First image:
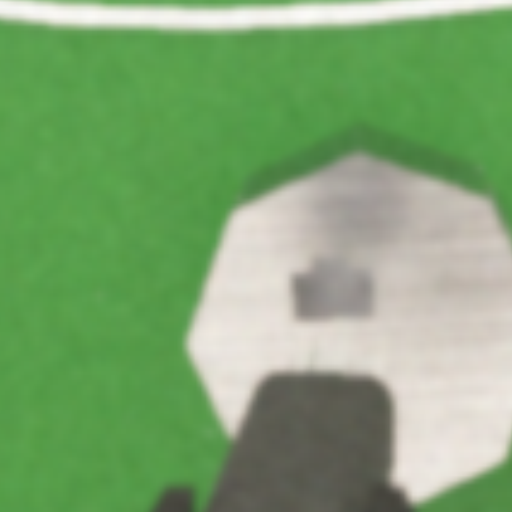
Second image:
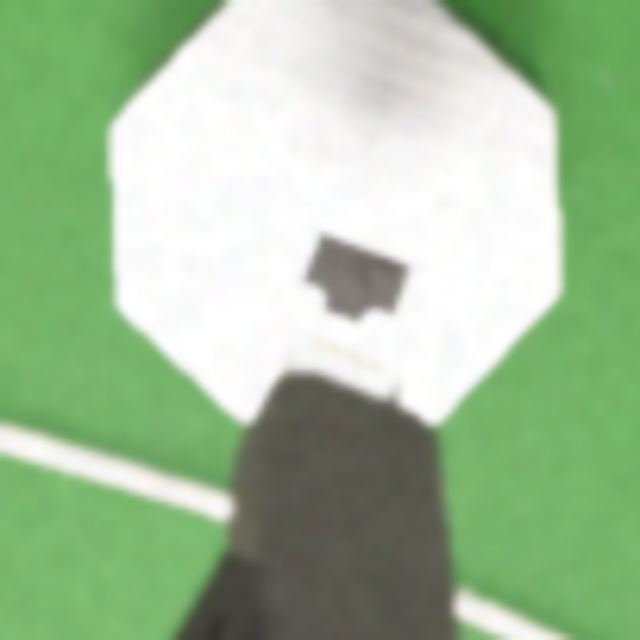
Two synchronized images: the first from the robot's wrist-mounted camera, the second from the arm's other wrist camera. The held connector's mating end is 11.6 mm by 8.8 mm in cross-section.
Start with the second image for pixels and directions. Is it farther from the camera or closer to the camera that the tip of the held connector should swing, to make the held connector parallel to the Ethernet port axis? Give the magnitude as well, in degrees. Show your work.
If it were straight, the held connector would be seen about 23° from end-on
It's seen about 27° from end-on
Its rear end leans 27 - 23 = 4° farther from the camera, so its tip points closer to the camera
Final answer: Farther, 4°
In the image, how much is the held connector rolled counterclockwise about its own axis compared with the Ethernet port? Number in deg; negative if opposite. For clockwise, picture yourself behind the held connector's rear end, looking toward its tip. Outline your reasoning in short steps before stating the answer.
Across its tip, its midline runs from (282, 351) to (388, 393)
Matched to the Ethernet port, that would run from (281, 353) to (390, 390)
So it's rolled about 3° clockwise
Final answer: -3
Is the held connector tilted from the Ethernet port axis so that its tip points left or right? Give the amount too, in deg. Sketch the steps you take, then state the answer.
Tip at (335, 372)
30 mm back along its center line: (337, 545)
If it were straight, that would be at (321, 519)
The difference has a component of 18.5 px right
At about 11.81 px/mm, that's 18.5 / 11.81 = 1.6 mm
Its rear end leans asin(1.6 / 30) = 3° that way, so its tip points left
Final answer: Left, 3°
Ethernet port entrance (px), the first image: (332, 295)
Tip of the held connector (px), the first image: (336, 380)
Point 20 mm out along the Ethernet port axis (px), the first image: (327, 352)
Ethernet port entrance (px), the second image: (357, 274)
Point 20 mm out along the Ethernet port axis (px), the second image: (351, 344)
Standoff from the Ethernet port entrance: 28.5 mm
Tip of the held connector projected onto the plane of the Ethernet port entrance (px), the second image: (345, 268)
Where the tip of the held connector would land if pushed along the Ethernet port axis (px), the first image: (342, 295)
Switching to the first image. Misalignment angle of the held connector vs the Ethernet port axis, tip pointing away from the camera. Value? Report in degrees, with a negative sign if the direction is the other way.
3
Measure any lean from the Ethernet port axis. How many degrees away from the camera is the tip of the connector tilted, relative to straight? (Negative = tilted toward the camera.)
3°
